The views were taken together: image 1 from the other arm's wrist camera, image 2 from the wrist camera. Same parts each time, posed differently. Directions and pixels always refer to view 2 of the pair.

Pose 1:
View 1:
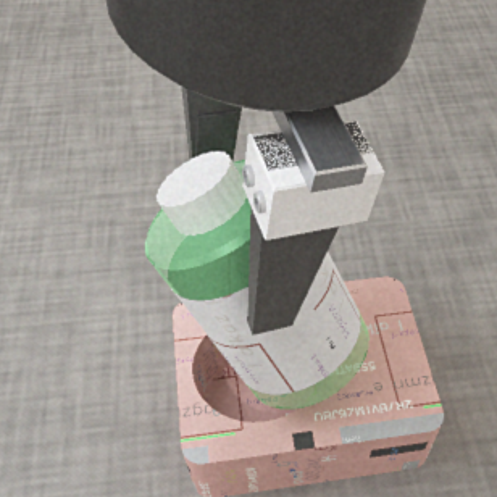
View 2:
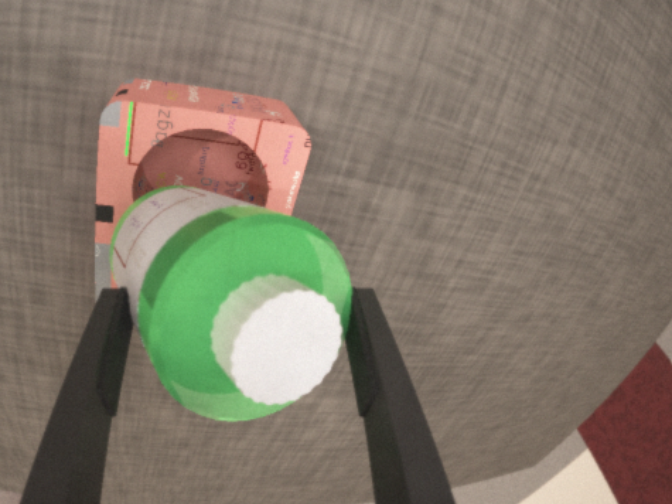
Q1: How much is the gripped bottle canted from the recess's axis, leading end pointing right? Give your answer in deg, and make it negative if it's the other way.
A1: -16

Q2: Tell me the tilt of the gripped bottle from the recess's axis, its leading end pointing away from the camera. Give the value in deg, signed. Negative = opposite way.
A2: 22

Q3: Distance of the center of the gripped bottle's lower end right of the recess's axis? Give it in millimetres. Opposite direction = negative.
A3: -10.1

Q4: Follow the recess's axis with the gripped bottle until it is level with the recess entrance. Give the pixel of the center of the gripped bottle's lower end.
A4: (176, 236)

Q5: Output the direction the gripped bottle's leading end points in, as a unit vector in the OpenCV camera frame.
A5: [-0.39, -0.20, 0.90]

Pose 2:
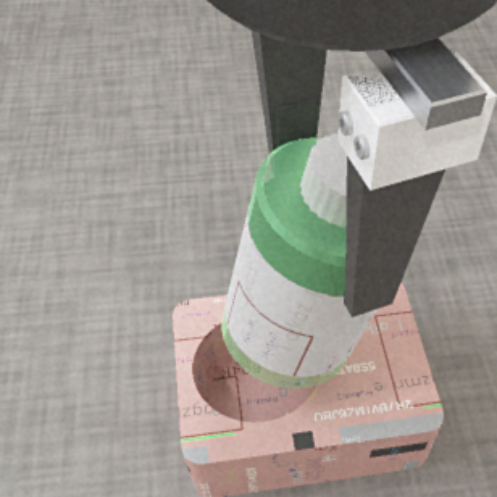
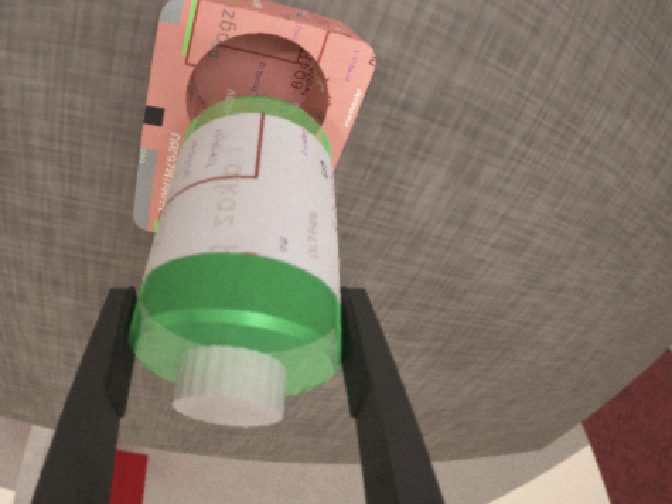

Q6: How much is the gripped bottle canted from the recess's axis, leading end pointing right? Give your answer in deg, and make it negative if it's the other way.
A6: 7

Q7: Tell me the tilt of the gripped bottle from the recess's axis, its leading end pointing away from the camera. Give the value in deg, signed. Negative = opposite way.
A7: -11

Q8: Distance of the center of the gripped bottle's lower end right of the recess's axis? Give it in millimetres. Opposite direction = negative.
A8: -2.2

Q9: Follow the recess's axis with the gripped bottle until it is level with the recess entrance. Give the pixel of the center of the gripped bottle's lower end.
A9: (255, 133)

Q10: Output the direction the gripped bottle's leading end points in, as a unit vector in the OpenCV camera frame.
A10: [0.10, -0.79, 0.61]

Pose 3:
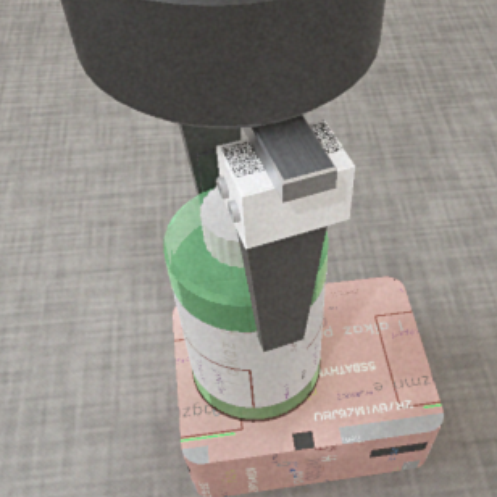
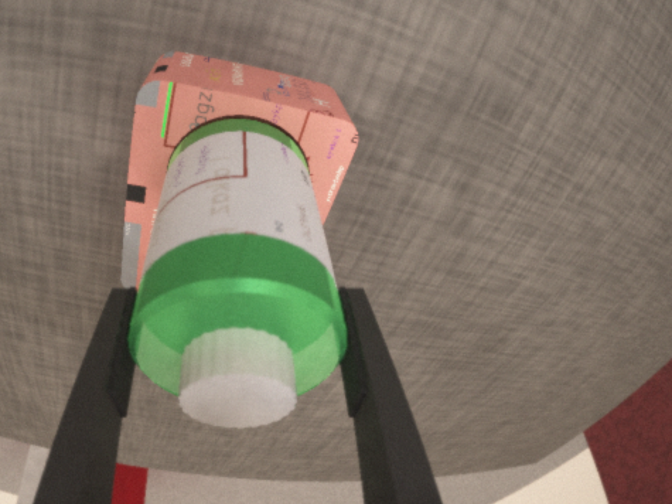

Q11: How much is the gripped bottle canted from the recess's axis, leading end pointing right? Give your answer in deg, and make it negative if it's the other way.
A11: 0

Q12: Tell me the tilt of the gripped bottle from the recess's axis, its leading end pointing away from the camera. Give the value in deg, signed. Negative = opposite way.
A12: 0

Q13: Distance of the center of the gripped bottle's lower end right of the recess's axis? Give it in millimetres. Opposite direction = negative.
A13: -0.2

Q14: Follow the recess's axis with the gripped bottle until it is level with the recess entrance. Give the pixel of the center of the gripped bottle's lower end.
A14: (237, 181)

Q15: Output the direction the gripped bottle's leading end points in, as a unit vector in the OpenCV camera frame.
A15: [0.00, -0.65, 0.76]

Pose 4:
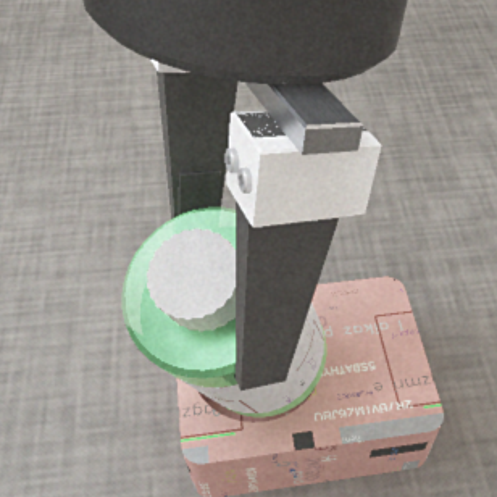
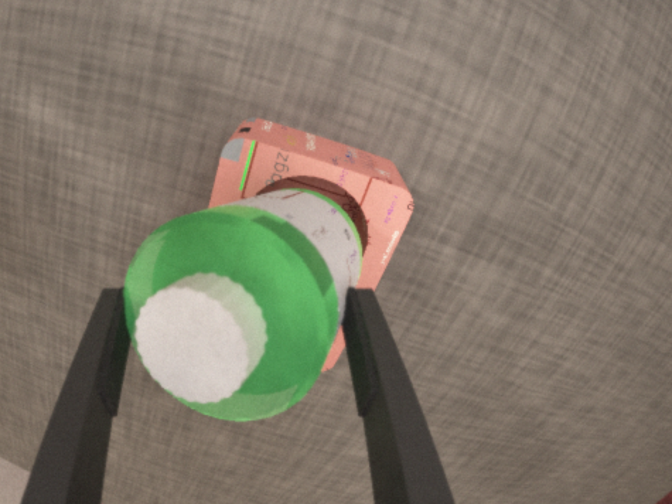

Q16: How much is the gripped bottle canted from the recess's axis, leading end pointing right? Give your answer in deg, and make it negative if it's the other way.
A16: 13

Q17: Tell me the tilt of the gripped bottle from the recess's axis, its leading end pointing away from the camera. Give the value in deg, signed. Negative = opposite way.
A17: 17

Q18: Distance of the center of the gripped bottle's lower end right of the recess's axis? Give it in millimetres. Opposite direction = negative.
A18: -2.4

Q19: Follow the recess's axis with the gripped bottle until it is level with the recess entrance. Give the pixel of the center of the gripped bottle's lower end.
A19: (297, 241)

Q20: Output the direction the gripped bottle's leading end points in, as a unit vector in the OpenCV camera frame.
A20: [0.37, -0.19, 0.91]

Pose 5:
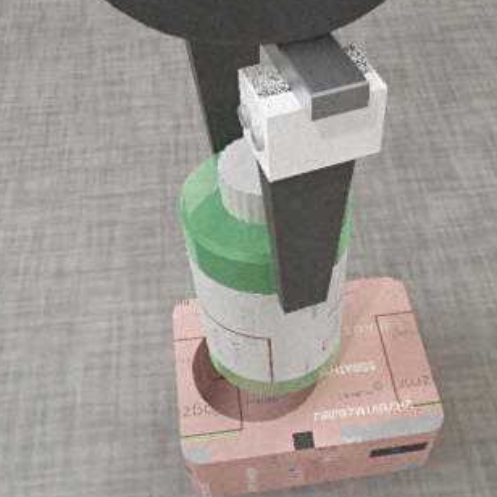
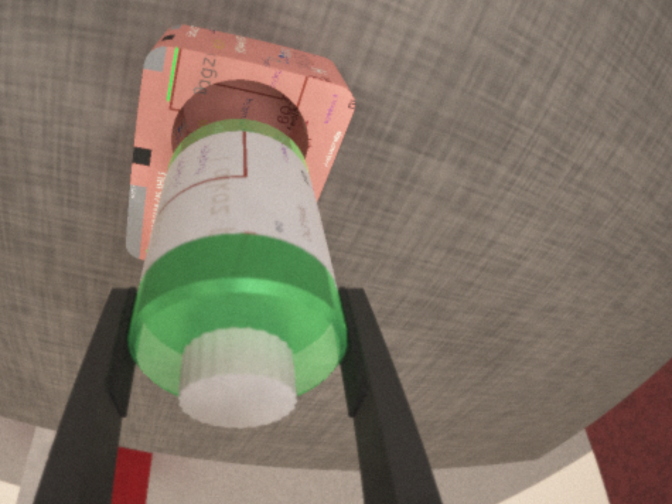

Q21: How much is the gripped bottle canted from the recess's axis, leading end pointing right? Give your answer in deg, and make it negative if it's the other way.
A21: -1

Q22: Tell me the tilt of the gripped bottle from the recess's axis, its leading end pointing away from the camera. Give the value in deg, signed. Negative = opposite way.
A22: 0

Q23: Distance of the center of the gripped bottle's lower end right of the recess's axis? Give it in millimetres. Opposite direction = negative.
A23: -0.1

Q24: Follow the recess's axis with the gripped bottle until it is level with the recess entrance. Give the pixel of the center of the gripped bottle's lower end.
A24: (238, 162)

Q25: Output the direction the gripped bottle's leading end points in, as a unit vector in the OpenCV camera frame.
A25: [0.00, -0.65, 0.76]
